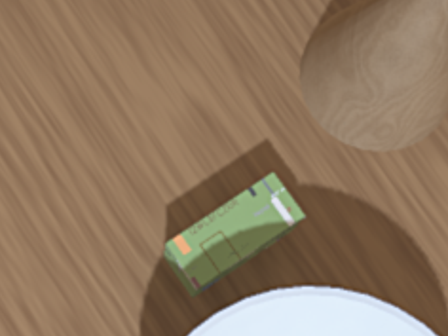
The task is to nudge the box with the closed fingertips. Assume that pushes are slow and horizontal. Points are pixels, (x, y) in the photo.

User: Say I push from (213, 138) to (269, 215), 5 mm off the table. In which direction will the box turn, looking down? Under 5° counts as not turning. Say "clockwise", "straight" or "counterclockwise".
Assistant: clockwise
